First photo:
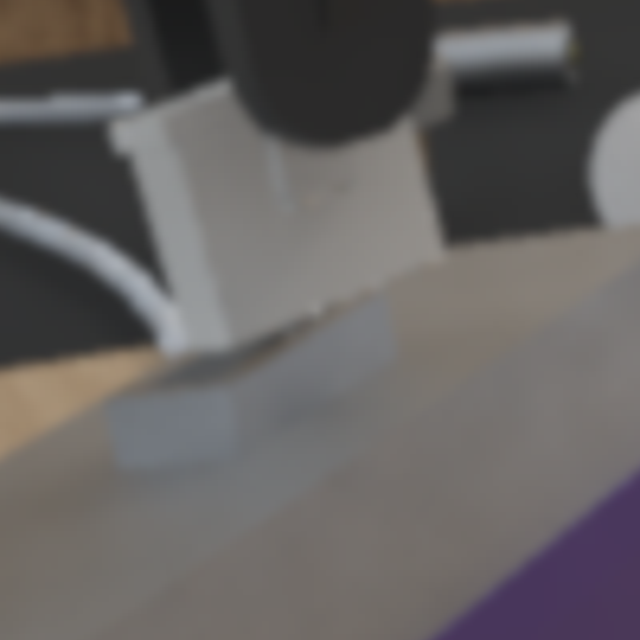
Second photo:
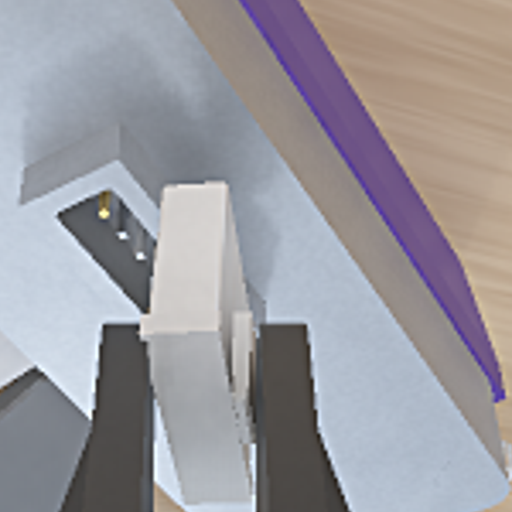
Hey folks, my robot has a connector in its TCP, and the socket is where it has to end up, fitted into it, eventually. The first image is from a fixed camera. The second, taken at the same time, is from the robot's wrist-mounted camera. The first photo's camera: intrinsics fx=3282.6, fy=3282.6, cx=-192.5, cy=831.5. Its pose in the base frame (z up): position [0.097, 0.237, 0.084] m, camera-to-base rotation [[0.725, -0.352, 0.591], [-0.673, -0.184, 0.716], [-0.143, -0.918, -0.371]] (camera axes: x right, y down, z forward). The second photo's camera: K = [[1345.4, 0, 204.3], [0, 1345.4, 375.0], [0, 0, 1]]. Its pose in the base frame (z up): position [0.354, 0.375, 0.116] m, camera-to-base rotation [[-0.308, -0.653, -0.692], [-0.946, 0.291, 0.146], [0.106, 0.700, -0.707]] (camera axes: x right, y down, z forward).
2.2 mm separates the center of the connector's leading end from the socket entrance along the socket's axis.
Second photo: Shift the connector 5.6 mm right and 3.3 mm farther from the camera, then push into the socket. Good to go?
Not yet. That move goes the wrong way. Swing the connector's back end 3° right and 2° closer to the camera, pivoting on its leading end. Roll it 23° counterclockwise, as seen from its back end. Move the connector 5.6 mm left and 3.3 mm farther from the camera. Then guide it straight in.

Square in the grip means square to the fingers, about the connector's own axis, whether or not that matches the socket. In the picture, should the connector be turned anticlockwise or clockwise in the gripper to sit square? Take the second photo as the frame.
clockwise

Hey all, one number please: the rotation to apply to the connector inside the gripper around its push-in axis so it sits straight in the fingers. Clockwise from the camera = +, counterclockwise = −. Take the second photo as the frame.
8°
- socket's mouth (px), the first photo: (247, 343)
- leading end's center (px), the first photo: (318, 305)
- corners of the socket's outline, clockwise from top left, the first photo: (142, 388), (277, 309), (347, 300), (215, 381)
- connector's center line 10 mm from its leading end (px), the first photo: (282, 172)
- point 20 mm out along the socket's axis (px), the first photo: (192, 75)
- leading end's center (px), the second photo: (211, 270)
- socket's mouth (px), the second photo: (149, 278)
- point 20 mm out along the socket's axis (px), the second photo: (142, 450)
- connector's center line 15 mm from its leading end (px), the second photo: (201, 403)
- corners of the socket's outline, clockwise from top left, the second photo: (53, 214), (110, 186), (236, 336), (182, 358)
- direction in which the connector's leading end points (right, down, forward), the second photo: [0.06, -0.77, 0.63]
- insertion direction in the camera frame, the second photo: [0.00, -0.75, 0.67]
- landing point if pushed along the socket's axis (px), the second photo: (211, 252)
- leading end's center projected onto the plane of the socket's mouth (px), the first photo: (324, 335)
